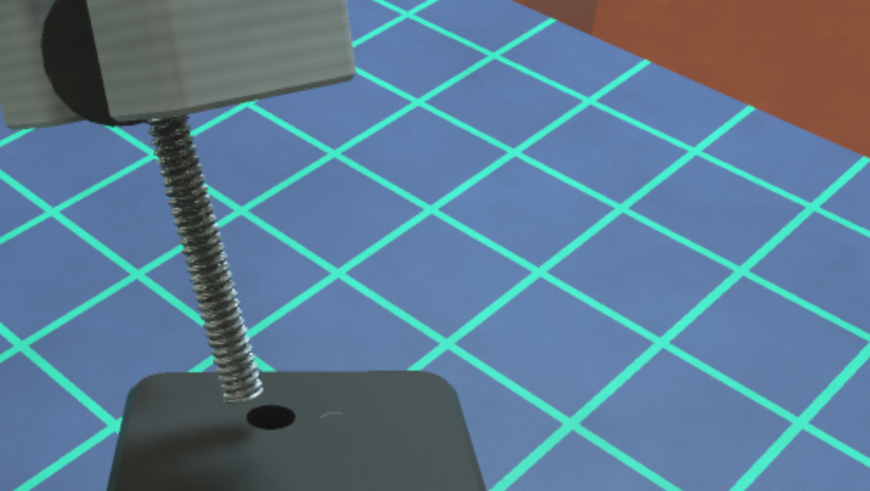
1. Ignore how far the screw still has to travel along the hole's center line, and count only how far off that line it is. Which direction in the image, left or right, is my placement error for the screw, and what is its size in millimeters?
Left, 2.6 mm

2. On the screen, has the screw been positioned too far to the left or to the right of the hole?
It has been positioned too far to the left.

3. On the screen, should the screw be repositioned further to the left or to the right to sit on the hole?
It should be repositioned further to the right.

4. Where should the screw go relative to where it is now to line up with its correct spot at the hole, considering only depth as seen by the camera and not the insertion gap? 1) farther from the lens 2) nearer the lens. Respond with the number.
1

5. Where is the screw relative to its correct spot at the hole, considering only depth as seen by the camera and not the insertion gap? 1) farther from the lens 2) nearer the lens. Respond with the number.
2

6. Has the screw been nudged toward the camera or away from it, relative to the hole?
Toward it

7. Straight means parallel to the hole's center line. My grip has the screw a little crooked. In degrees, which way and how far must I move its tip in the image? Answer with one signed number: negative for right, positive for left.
14°

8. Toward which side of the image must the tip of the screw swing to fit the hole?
Left

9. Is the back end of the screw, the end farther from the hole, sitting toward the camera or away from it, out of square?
Away from it

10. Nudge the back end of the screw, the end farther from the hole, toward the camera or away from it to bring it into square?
Toward the camera
